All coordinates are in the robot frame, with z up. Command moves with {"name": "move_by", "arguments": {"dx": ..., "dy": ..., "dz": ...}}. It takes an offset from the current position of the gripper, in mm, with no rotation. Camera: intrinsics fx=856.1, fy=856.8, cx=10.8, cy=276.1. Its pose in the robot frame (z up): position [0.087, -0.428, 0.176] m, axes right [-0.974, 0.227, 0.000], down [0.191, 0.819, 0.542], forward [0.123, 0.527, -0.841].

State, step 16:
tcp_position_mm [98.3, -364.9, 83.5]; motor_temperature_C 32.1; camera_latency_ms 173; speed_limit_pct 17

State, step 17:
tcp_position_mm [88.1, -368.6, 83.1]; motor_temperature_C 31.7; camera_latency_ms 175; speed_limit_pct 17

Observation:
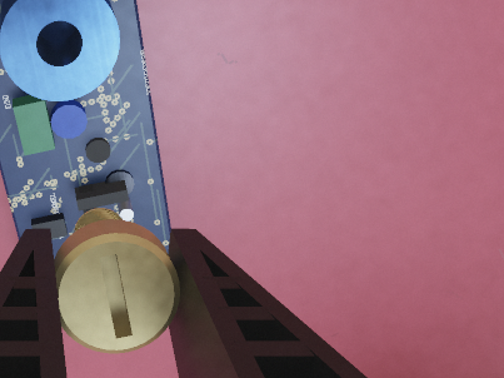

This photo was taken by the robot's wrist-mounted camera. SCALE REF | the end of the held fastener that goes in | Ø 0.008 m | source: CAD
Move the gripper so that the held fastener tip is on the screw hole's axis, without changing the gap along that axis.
{"name": "move_by", "arguments": {"dx": 0.9, "dy": -15.8, "dz": 0.0}}
